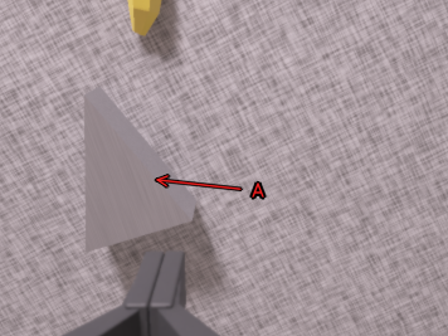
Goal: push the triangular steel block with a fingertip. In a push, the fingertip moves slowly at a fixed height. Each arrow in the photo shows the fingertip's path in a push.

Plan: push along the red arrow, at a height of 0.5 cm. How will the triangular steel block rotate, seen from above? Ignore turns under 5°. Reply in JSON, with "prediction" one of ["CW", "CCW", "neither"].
{"prediction": "CW"}
